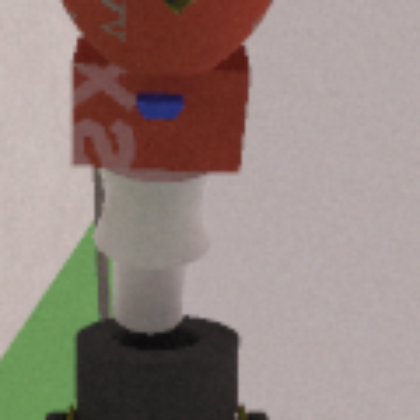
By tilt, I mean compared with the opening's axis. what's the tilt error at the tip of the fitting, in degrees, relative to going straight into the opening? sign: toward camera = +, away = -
-19°
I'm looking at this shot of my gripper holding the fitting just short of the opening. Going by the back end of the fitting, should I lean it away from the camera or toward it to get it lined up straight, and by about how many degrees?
Away from the camera, 19°
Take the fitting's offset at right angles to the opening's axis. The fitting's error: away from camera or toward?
Away from the camera.
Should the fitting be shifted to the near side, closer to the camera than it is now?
Yes
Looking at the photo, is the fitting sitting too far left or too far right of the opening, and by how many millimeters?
Too far left, 1 mm
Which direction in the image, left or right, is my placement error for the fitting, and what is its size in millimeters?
Left, 1 mm
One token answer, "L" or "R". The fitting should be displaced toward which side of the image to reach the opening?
R
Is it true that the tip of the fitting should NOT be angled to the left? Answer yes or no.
yes
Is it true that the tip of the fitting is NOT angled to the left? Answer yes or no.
no
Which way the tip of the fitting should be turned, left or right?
It should be turned to the right.
